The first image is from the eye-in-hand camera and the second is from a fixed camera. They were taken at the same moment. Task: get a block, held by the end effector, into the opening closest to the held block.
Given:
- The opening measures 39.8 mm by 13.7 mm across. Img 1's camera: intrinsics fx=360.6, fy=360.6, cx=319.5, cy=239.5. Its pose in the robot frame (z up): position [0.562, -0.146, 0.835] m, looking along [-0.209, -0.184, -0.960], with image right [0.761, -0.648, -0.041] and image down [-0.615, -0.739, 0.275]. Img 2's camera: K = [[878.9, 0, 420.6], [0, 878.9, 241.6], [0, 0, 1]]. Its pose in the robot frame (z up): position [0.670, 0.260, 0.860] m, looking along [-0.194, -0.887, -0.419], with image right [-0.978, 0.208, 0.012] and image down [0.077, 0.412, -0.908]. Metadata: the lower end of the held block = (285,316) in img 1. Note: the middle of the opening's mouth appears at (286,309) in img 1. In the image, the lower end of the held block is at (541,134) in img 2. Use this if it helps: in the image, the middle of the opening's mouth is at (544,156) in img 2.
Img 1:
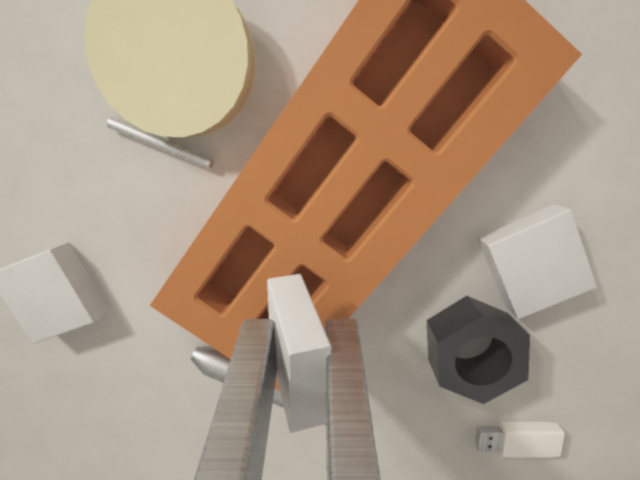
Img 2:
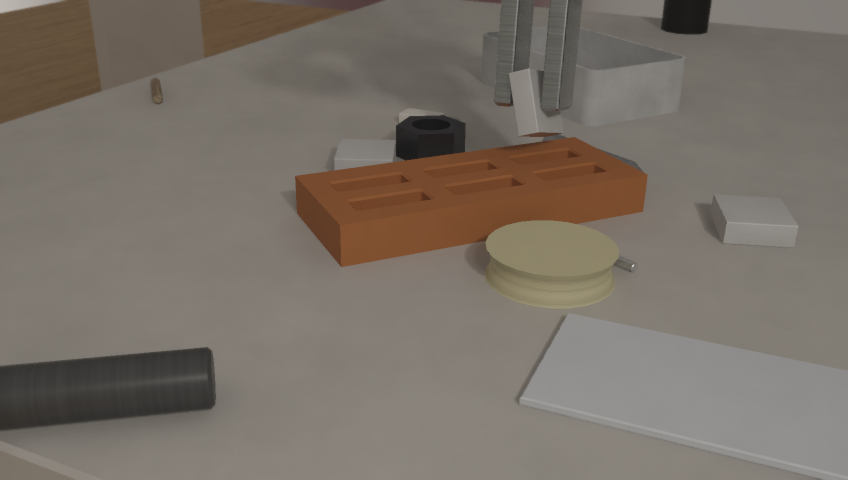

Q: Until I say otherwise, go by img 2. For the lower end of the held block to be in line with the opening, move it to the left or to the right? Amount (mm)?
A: 2.6 mm right
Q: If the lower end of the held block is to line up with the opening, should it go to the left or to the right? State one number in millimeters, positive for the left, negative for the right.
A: -2.6
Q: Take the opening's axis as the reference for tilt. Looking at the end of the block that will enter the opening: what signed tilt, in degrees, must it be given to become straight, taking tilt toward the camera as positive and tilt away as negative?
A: -22°
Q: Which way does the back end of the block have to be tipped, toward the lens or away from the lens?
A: Toward the lens
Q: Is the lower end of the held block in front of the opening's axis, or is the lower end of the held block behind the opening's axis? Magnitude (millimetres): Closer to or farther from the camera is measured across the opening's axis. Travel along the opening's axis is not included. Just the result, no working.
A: 3.4 mm in front
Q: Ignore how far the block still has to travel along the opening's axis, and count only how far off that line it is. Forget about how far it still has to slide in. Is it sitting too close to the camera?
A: Yes
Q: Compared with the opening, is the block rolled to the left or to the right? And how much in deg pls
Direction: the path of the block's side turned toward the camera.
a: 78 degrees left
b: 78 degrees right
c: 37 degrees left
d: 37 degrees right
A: d
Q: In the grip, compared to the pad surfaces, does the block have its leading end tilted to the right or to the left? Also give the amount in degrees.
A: 17 degrees right
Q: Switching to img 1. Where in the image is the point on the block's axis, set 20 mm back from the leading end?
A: (297,356)
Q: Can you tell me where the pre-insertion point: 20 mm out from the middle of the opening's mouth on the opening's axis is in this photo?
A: (279,334)
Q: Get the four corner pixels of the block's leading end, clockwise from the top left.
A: (267,278), (301,273), (300,347), (270,353)
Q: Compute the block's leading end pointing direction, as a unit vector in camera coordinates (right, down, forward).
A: [-0.29, -0.51, 0.81]
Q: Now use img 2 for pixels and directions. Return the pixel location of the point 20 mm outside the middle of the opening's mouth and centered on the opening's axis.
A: (547,121)
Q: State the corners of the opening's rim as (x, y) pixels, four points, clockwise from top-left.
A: (508,156), (567,148), (581,155), (520,164)
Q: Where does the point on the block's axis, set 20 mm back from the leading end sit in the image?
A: (536,99)
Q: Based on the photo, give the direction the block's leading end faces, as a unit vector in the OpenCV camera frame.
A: [0.15, 0.99, 0.02]
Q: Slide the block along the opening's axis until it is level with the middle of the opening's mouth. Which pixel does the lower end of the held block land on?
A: (539,157)
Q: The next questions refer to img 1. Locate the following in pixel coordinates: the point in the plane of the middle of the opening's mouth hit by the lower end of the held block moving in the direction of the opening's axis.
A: (289,300)
